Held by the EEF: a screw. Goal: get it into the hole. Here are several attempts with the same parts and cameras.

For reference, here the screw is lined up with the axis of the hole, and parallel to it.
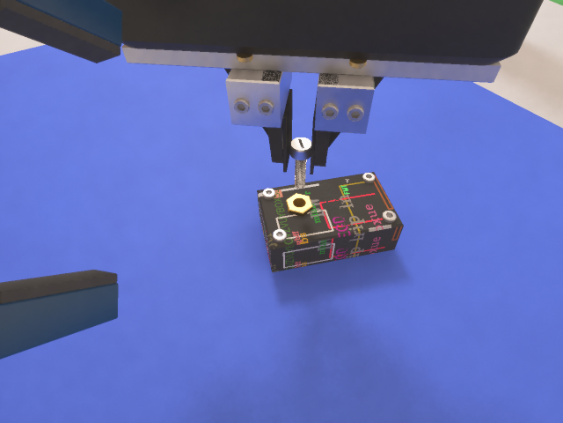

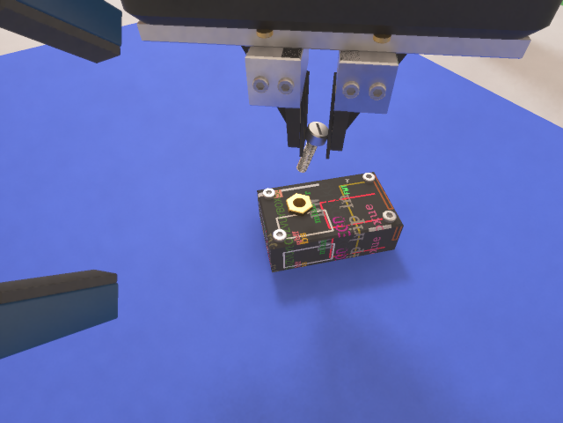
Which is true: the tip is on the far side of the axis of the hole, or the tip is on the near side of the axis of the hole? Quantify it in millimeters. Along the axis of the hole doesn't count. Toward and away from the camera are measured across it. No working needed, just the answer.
far side, 3.8 mm

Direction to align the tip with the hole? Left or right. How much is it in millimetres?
left, 0.5 mm

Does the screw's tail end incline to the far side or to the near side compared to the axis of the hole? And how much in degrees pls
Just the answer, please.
near side, 4.1°

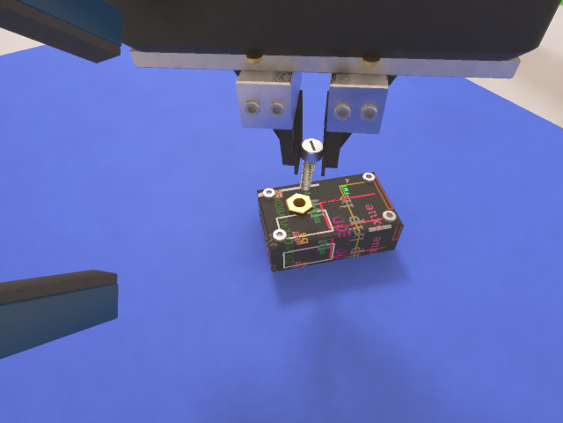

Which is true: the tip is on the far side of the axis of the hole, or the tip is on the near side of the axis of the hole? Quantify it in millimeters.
near side, 2.2 mm

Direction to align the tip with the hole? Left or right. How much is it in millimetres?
left, 2.4 mm

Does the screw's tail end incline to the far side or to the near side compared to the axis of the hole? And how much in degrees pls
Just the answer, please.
near side, 0.8°

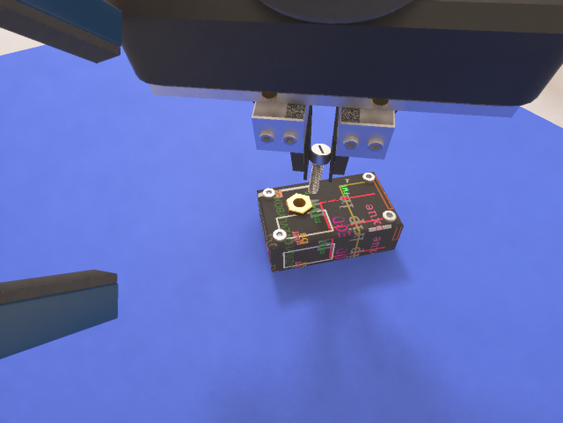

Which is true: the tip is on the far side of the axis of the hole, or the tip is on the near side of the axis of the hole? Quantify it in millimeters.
far side, 2.8 mm

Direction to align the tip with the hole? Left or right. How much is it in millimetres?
left, 6.3 mm

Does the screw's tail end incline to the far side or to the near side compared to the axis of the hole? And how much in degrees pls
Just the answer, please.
far side, 4.5°

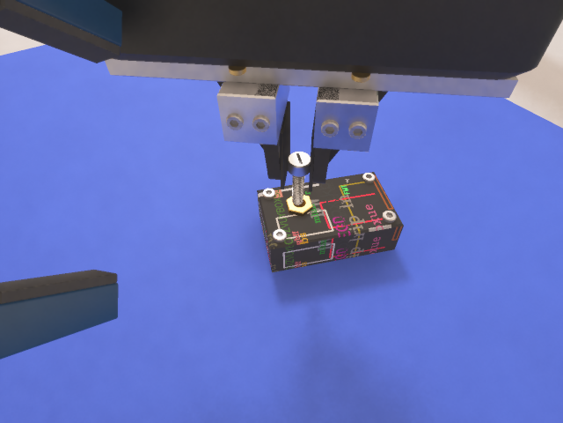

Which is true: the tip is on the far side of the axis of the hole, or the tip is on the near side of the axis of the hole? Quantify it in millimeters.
near side, 11.8 mm

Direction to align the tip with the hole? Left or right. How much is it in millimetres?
right, 0.9 mm

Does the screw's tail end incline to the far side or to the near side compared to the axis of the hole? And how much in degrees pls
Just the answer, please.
0.0°

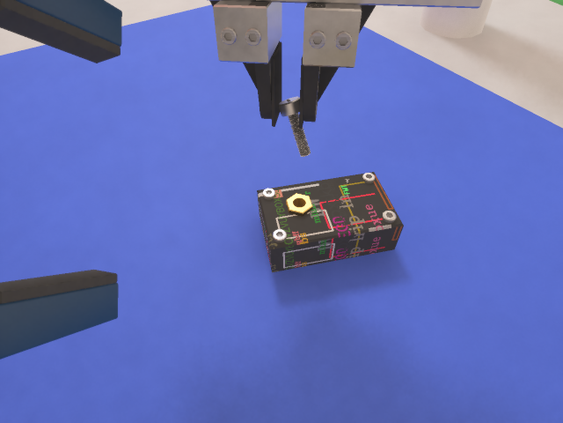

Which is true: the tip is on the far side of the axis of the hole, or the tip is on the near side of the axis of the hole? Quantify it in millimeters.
far side, 4.1 mm

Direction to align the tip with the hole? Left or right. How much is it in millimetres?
left, 2.0 mm

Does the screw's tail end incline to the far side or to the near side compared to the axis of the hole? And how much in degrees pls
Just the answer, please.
far side, 20.9°

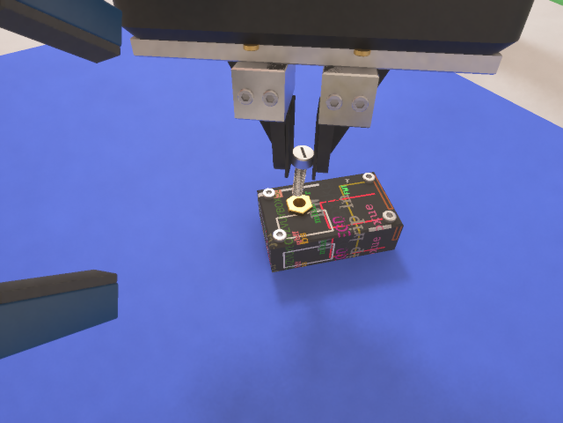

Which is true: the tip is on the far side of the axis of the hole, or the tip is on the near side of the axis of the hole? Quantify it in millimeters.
near side, 4.8 mm

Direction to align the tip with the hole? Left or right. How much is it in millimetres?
right, 1.1 mm

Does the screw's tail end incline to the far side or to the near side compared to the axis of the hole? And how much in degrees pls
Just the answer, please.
near side, 0.7°

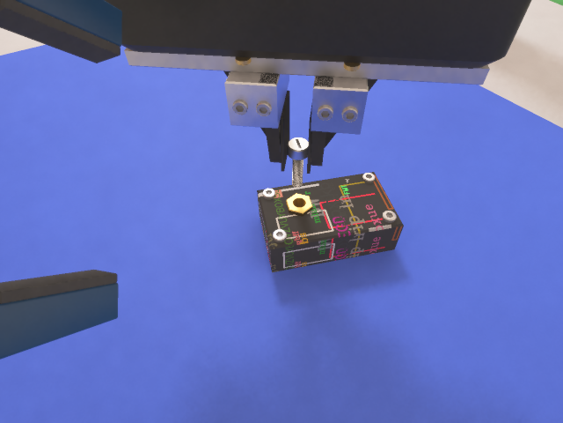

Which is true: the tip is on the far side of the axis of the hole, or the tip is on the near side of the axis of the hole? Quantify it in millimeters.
far side, 3.1 mm

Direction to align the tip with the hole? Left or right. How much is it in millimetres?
right, 1.3 mm

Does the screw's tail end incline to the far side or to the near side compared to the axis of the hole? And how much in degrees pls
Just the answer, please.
far side, 0.1°
